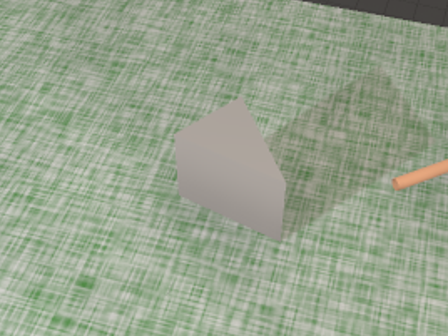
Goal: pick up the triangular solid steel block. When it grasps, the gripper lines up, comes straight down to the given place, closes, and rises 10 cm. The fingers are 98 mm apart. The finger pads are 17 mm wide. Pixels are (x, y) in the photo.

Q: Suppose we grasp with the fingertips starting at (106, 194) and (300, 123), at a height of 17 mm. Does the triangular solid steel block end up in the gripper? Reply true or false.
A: true
